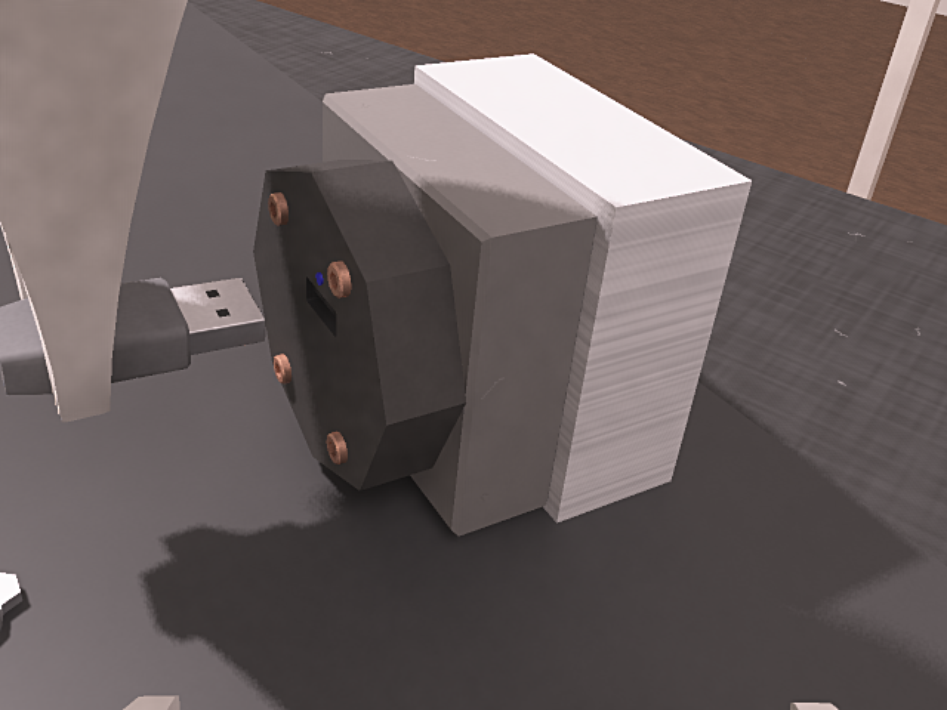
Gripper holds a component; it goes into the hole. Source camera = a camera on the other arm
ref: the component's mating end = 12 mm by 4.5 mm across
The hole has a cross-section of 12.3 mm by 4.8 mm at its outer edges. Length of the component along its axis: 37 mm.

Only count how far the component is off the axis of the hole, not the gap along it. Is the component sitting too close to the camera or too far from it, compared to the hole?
Too far
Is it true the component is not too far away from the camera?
No
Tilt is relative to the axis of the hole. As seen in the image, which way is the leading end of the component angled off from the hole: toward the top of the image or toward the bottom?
bottom
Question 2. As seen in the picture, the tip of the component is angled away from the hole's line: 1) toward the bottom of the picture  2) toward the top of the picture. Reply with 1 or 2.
1
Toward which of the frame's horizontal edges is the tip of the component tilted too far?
Toward the bottom edge
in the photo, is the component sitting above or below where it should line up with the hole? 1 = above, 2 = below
1
